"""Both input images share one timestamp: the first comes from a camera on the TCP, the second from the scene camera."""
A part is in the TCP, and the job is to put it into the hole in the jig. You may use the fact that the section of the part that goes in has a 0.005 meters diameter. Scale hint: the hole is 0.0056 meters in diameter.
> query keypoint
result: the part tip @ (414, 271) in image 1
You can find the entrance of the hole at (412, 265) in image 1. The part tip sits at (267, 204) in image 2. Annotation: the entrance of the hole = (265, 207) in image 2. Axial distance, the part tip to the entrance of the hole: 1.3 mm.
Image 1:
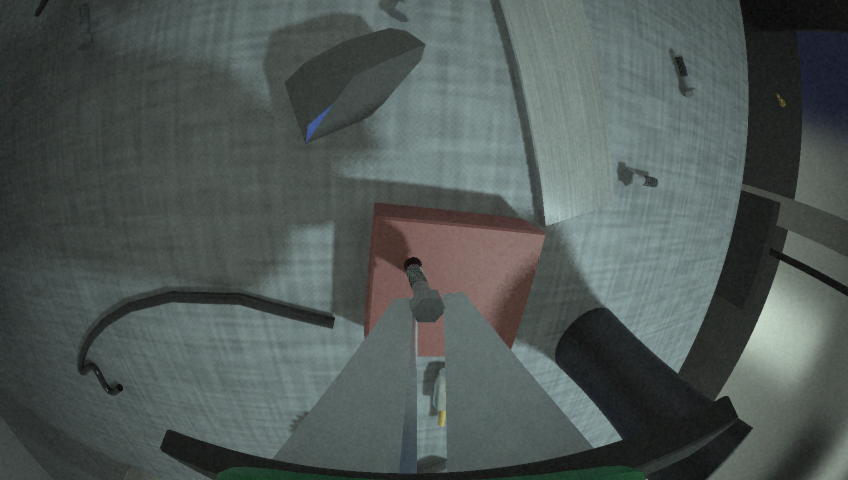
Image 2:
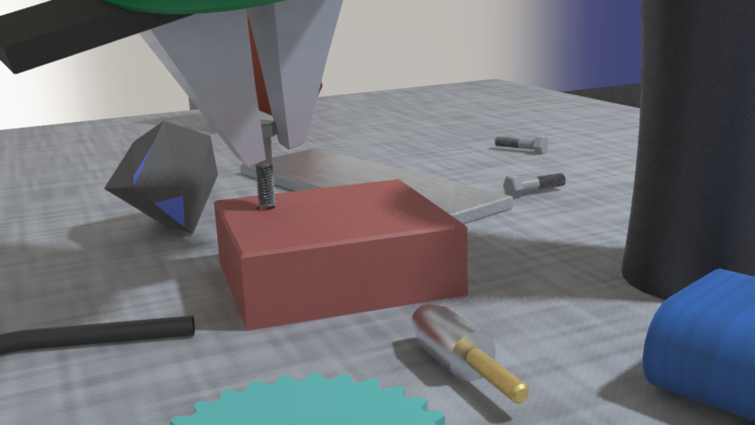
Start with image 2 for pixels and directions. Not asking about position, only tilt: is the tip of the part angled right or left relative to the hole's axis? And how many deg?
0°
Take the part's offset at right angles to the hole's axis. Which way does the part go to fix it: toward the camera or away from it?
Away from the camera, 1.2 mm.
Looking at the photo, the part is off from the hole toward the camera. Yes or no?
Yes
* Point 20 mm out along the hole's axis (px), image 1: (424, 296)
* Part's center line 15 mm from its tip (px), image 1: (422, 294)
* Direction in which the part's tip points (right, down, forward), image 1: [-0.18, -0.32, 0.93]
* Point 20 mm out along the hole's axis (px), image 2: (259, 137)
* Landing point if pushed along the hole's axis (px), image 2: (267, 208)
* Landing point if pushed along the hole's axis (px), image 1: (413, 269)
